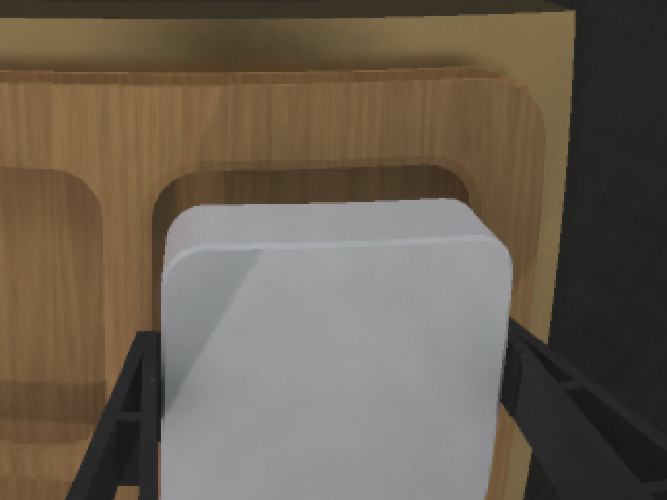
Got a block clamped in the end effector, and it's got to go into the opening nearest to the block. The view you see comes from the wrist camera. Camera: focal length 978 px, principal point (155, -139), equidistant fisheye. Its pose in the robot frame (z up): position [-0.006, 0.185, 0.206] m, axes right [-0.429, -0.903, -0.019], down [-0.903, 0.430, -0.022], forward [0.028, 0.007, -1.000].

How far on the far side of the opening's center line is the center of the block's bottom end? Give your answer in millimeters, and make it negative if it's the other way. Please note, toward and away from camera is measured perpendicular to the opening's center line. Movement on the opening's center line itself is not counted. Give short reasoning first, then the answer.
Leading end at (320, 344), opening at (310, 318)
Gap along the axis ≈ 12.3 mm
Pushed straight in, it lands at (311, 315)
Its miss has a component of 2.5 px to the near side
Scale that way ≈ 4.71 px/mm
Offset = 2.5 / 4.71 = 0.5 mm
Answer: -0.5
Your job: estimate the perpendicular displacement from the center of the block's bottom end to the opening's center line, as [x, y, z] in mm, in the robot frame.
[-0.5, 0.3, 0.0]
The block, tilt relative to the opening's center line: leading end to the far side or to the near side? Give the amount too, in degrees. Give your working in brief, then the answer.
Leading end at (320, 344)
20 mm back along its center line: (335, 398)
If it were straight, that would be at (338, 401)
The difference has a component of 3.9 px to the near side
At about 5.3 px/mm, that's 3.9 / 5.3 = 0.7 mm
Its rear end leans asin(0.7 / 20) = 2° that way, so its leading end points to the far side
Answer: Far side, 2 degrees
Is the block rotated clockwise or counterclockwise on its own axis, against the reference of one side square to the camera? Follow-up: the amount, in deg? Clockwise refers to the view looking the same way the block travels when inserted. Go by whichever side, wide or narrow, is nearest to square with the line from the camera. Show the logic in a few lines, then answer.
Across its leading end, its midline runs from (169, 346) to (465, 336)
Square to the camera, that would run from (175, 382) to (463, 300)
So it's rolled about 16° clockwise
Answer: Clockwise, 16 degrees
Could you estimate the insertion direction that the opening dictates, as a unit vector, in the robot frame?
[0.00, 0.00, -1.00]
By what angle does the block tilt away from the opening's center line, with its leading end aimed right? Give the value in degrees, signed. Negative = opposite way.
1
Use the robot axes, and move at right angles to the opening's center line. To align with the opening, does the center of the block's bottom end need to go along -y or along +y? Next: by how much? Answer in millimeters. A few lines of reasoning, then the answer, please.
Move right ≈ -0.2 mm, along [-0.14, -0.99, 0.00]
Move to the far side ≈ 0.5 mm, along [-0.99, 0.14, 0.00]
y: -0.2 × -0.99 + 0.5 × 0.14 = 0.3 mm
Answer: +y, 0.3 mm
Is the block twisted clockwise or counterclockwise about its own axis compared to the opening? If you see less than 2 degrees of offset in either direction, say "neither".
neither
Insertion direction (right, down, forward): [0.02, 0.02, 1.00]
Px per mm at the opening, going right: 5.5
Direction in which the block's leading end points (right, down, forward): [0.04, 0.05, 1.00]
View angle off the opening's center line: 27 degrees
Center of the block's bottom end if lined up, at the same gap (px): (320, 347)
